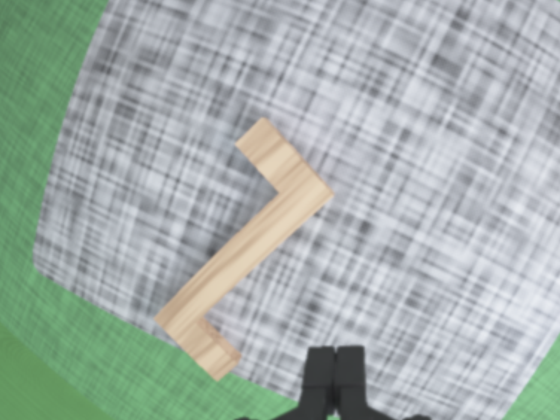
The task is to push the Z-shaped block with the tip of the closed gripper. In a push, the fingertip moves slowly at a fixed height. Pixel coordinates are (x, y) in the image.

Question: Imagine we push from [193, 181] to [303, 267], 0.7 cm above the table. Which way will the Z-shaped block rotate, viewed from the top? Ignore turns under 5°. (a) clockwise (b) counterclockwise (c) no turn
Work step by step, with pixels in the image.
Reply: In the image, it goes mostly right.
The center of mass is at [236, 259].
The push's line passes above the center of mass.
Pushing right, above the center of mass, turns it clockwise.
Answer: a
